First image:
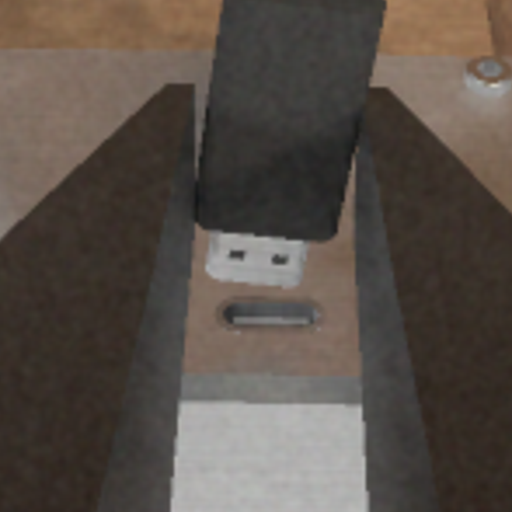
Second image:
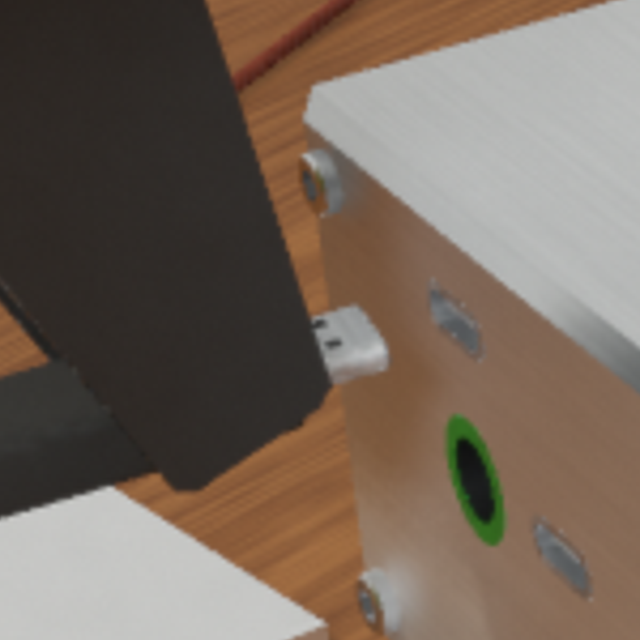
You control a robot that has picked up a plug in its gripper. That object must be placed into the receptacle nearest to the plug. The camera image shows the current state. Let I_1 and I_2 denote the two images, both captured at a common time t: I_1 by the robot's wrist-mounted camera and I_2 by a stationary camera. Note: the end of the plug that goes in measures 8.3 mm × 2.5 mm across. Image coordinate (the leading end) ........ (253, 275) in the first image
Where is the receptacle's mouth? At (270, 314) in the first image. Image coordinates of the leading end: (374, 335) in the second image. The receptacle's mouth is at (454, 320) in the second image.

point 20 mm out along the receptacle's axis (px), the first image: (273, 151)
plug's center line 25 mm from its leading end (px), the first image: (296, 41)
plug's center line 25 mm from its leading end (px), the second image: (32, 437)
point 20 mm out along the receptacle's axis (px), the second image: (196, 400)
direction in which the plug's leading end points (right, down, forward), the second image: [0.89, -0.26, 0.38]
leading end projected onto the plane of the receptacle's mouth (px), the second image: (461, 309)
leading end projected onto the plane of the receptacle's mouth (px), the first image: (253, 327)
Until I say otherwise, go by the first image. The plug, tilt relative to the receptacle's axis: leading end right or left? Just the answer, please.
left
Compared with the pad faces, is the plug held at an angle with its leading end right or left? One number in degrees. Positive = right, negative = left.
-7.1
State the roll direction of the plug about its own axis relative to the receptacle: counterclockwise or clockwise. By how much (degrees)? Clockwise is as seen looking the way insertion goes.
0.0°
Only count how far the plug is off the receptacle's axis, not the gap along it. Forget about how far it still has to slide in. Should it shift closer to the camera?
No
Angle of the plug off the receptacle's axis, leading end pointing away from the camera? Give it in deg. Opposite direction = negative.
-3.1
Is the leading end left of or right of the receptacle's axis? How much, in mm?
left, 1.5 mm
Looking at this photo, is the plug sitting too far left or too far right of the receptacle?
It's sitting too far left.
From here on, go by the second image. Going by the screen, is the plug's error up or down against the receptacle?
The error is up on the screen.
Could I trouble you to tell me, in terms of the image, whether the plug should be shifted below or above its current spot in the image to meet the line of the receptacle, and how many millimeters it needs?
Below, 0.7 mm
